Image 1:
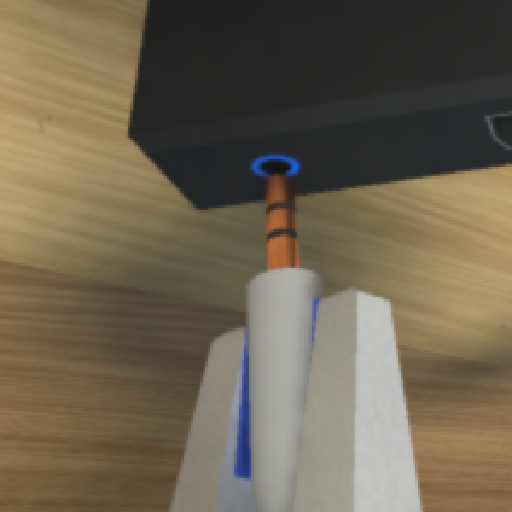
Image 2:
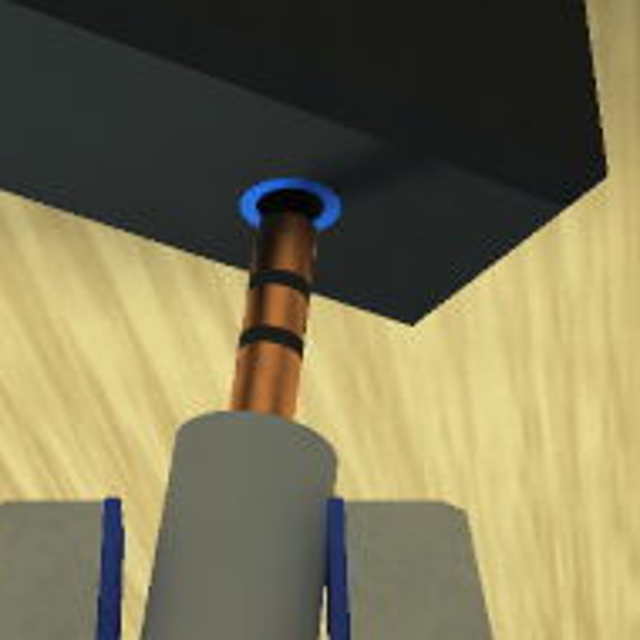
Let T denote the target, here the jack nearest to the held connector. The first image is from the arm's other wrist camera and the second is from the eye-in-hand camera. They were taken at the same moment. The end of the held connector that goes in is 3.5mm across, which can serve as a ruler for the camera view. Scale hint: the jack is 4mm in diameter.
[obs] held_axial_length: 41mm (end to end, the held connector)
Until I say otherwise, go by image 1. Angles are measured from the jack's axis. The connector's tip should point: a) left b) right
b

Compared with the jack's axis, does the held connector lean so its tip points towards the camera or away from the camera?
Away

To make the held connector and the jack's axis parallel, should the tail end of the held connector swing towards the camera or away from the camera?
Away
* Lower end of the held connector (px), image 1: (278, 178)
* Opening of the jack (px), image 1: (275, 166)
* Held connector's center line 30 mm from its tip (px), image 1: (292, 434)
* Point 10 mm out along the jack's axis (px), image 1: (272, 243)
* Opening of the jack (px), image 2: (290, 206)
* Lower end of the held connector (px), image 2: (289, 222)
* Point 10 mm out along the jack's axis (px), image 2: (288, 365)
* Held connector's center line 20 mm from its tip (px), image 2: (240, 565)
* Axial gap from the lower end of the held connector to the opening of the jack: 1 mm
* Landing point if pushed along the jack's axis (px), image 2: (289, 201)
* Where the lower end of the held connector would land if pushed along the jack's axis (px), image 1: (279, 168)
